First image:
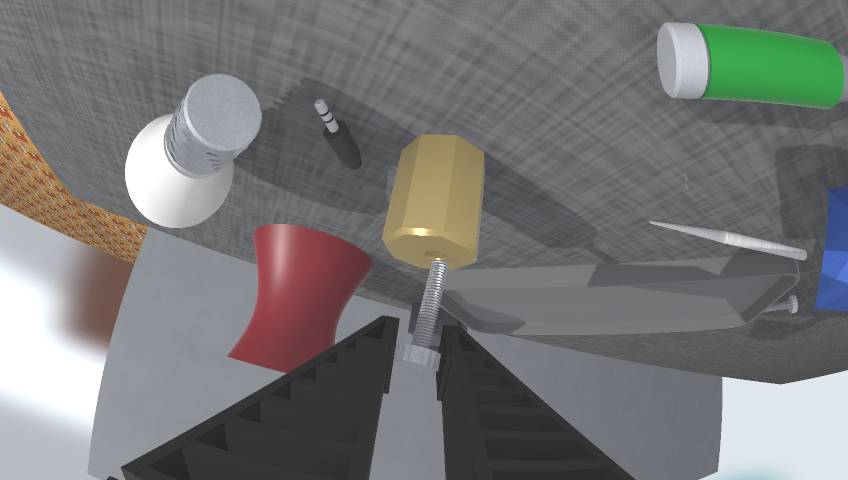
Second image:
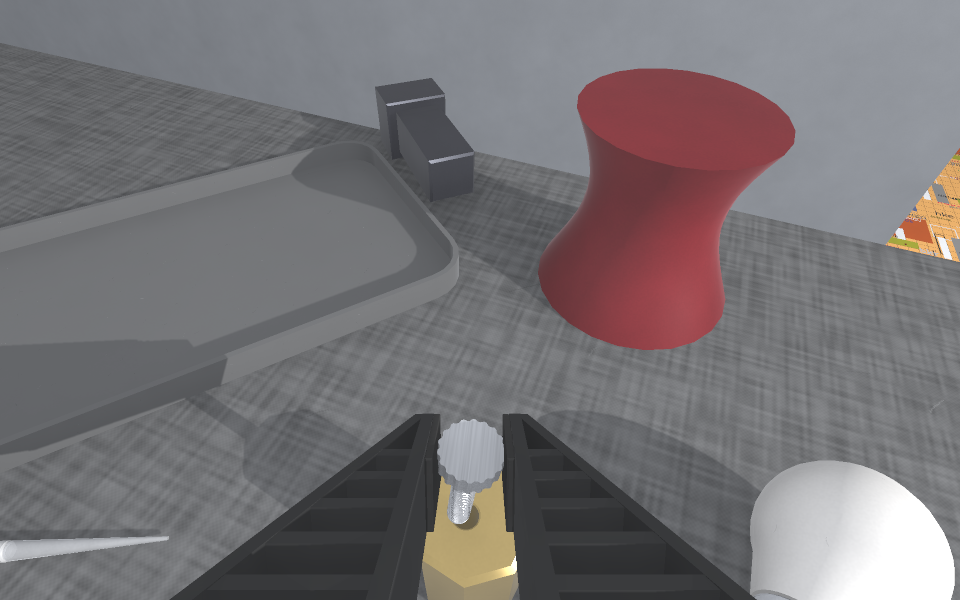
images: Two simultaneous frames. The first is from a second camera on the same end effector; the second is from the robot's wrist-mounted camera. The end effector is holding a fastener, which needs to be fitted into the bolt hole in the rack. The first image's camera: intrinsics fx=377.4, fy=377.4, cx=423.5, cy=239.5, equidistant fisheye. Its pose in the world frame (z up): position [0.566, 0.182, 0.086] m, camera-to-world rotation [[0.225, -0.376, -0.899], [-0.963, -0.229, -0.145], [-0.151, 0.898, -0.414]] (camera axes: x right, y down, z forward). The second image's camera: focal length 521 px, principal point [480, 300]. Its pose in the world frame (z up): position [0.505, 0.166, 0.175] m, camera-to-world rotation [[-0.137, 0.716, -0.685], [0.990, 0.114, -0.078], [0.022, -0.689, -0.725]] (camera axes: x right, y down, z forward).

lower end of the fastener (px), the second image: [458, 512]
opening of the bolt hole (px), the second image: [465, 515]
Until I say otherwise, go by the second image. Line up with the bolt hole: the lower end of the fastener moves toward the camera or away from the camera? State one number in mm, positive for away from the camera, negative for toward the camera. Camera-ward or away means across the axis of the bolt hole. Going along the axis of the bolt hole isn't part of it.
0.5
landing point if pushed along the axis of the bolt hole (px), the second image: [458, 517]
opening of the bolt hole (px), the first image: [435, 255]
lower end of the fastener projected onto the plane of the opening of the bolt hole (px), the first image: [441, 255]
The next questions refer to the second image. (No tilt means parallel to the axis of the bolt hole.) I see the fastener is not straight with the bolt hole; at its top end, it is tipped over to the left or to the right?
It is tipped to the right.
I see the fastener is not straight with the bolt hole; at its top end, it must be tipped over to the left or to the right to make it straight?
It must be tipped to the left.
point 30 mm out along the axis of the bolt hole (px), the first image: [422, 344]
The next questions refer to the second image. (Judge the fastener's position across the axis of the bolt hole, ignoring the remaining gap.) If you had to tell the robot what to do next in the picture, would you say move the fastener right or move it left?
I'd say move it right.
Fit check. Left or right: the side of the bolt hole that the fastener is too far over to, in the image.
Left
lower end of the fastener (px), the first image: [440, 264]
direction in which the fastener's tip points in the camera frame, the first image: [0.24, -0.88, 0.42]
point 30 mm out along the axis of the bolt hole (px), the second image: [466, 461]
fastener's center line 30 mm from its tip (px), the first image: [418, 353]
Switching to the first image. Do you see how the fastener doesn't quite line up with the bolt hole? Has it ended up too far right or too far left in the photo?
It's ended up too far right.
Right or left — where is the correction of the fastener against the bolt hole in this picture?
Left
